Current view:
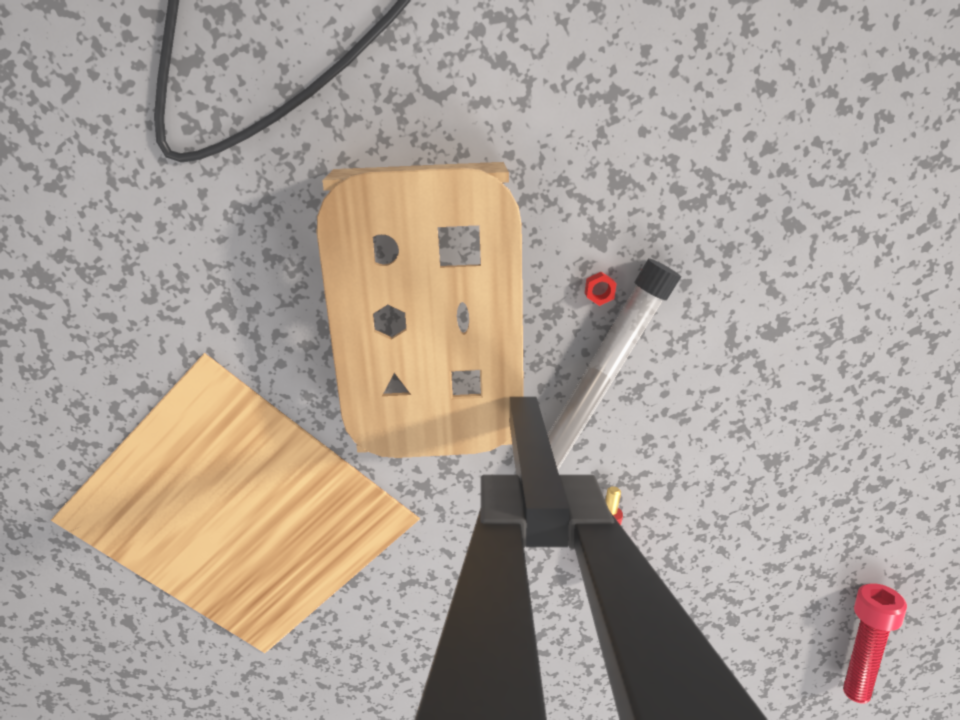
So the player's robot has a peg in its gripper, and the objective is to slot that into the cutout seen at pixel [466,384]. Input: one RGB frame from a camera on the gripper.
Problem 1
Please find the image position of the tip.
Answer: (522, 409)
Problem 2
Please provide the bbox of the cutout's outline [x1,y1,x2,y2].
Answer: [451, 370, 481, 397]
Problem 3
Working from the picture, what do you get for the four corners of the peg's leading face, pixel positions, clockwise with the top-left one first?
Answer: (509, 396), (536, 396), (535, 422), (509, 422)
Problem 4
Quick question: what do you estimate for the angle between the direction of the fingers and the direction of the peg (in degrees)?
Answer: 0 deg
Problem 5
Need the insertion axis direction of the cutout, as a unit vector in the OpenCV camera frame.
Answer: [-0.04, -0.41, 0.91]
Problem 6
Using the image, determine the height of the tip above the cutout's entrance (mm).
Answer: 2.2 mm
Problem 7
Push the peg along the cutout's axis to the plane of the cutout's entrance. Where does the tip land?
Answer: (522, 406)
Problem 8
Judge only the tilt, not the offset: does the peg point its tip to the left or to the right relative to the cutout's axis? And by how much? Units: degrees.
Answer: Right, 1 deg
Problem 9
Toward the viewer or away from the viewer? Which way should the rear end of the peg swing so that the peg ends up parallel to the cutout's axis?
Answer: Away
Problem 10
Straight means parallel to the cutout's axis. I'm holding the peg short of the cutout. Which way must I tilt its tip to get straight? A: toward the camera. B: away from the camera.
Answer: A
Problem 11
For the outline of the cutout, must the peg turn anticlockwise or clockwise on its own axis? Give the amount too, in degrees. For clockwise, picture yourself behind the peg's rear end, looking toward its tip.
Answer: Anticlockwise, 2 deg
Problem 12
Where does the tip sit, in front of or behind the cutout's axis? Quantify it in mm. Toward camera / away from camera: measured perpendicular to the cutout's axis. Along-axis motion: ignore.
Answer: Behind, 11.1 mm
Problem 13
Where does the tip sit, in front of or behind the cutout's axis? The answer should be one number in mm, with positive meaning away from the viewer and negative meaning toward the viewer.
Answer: +11.1
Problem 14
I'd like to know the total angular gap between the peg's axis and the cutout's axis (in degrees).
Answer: 12 deg
